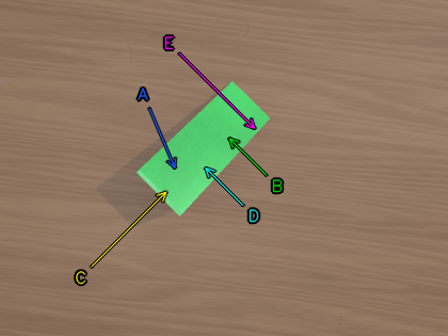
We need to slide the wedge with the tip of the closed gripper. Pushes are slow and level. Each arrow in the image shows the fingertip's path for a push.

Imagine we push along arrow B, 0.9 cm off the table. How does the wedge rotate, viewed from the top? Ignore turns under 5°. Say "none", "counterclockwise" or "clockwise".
counterclockwise
